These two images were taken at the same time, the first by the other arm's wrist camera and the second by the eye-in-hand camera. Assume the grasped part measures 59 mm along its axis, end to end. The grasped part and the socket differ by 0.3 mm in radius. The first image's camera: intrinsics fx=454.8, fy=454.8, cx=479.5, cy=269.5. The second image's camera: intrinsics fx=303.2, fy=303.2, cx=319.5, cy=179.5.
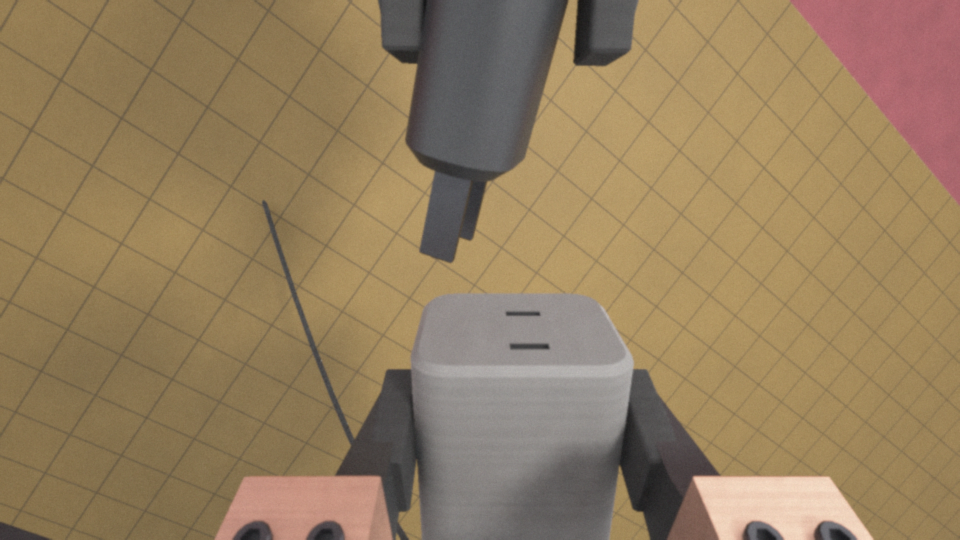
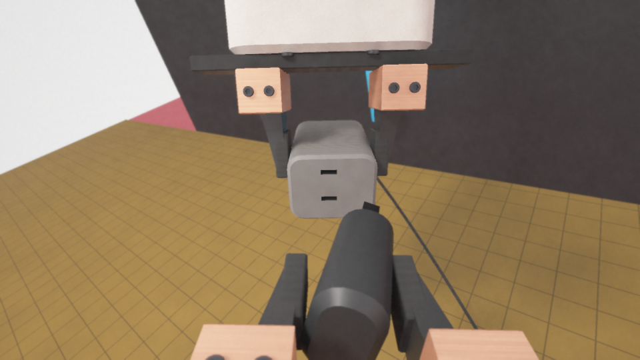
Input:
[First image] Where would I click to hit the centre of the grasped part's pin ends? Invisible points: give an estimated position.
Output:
(447,246)
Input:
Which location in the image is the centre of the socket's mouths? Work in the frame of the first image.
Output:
(526,328)
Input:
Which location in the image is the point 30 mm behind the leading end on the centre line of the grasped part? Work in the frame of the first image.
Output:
(484,81)
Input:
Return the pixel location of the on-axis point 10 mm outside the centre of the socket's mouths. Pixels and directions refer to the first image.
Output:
(528,278)
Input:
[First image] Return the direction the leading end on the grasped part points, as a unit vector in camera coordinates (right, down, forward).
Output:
[-0.23, 0.87, 0.43]
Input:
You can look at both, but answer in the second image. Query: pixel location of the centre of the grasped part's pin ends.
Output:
(366,218)
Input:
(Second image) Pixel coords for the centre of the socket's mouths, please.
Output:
(328,185)
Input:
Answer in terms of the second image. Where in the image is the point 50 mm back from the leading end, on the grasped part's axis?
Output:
(346,313)
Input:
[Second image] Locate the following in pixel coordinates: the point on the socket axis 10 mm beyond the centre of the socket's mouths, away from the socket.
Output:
(329,197)
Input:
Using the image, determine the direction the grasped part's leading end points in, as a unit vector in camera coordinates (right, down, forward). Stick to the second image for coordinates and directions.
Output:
[0.24, -0.36, 0.90]
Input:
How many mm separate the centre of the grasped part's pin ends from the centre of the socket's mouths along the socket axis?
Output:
13.6 mm
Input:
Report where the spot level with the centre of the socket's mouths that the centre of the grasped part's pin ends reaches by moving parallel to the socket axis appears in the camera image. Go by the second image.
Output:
(362,200)
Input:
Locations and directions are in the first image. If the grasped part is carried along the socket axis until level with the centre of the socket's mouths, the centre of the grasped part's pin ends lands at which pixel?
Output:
(449,310)
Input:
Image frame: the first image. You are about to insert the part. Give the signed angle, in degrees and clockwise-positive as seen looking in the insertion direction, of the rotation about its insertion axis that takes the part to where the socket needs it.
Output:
-14.5°
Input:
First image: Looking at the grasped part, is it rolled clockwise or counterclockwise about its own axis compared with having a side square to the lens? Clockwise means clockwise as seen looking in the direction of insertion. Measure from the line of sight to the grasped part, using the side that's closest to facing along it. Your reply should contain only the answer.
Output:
Clockwise
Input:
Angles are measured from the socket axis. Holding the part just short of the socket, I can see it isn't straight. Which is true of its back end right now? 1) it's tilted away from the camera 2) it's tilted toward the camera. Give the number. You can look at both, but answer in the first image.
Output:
2
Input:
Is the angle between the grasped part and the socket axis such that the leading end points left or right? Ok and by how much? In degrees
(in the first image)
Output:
Left, 13.4°
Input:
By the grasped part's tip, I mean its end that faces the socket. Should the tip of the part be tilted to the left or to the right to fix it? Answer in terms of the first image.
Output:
The tip should be tilted to the right.
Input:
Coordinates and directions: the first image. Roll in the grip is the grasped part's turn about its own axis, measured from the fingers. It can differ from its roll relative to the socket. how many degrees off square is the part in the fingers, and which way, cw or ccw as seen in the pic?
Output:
13.4° cw
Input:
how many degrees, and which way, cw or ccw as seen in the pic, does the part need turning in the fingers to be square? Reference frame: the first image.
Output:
13.4° ccw
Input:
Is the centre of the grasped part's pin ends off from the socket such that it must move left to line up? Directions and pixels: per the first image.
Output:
No
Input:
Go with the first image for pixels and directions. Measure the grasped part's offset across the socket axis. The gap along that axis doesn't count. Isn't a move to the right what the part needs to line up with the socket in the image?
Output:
Yes
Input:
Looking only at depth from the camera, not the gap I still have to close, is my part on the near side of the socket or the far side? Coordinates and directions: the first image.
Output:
It's on the far side.
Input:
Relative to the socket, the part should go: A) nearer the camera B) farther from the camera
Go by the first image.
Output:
A
